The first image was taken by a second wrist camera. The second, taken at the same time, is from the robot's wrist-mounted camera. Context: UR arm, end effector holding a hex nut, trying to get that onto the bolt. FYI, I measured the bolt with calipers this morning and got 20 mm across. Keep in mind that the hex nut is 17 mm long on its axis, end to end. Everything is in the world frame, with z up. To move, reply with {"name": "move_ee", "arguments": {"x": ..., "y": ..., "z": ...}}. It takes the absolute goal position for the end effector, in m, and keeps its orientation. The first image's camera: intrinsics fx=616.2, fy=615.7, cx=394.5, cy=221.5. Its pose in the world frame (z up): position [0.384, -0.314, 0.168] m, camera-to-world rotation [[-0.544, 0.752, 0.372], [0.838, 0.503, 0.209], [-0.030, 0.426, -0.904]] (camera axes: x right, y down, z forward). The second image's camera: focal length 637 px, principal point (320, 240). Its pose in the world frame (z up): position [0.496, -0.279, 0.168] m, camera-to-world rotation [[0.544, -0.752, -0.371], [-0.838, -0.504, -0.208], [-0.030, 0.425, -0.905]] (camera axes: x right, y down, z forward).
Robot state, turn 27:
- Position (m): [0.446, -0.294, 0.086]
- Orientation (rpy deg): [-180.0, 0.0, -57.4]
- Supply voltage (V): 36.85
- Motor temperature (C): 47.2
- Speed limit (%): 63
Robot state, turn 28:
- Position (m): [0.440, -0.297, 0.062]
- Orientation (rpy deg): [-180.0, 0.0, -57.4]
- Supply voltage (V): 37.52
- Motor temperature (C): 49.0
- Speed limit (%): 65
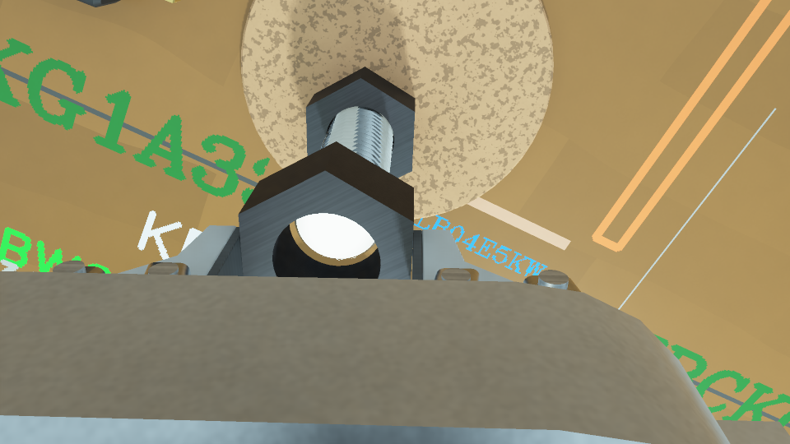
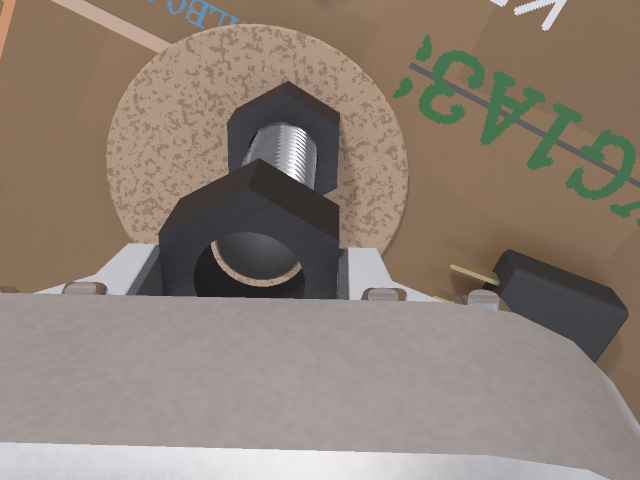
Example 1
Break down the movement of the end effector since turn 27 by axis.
[-0.006, -0.003, -0.024]
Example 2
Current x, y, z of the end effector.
[0.440, -0.297, 0.062]
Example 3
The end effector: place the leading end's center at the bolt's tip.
{"name": "move_ee", "arguments": {"x": 0.440, "y": -0.297, "z": 0.061}}
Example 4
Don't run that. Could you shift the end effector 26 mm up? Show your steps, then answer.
Now at [0.440, -0.297, 0.062]
Move by [0.000, 0.000, 0.026]
x: 0.440 + 0.000 = 0.440
y: -0.297 + 0.000 = -0.297
z: 0.062 + 0.026 = 0.088
So: {"name": "move_ee", "arguments": {"x": 0.440, "y": -0.297, "z": 0.088}}
